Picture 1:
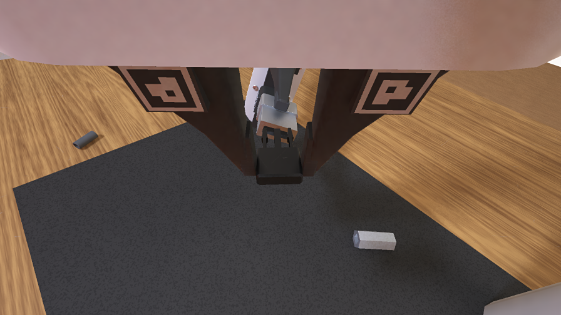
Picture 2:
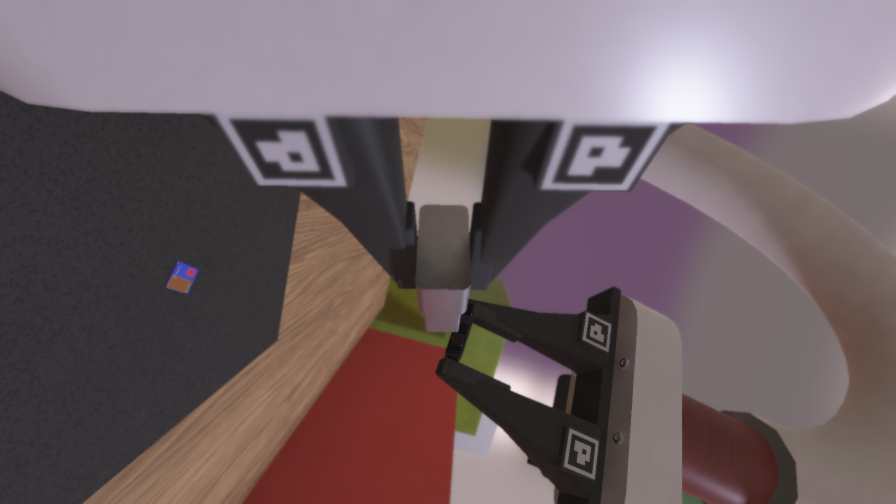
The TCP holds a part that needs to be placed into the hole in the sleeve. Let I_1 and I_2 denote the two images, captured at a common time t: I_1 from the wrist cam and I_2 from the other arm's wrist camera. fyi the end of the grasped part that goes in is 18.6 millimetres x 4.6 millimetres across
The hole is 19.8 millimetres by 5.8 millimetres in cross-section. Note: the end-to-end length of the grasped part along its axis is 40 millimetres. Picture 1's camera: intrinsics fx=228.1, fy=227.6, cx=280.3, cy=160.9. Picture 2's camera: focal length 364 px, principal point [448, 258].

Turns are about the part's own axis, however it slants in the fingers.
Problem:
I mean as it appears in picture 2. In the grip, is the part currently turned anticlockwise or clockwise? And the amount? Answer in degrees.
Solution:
0 degrees
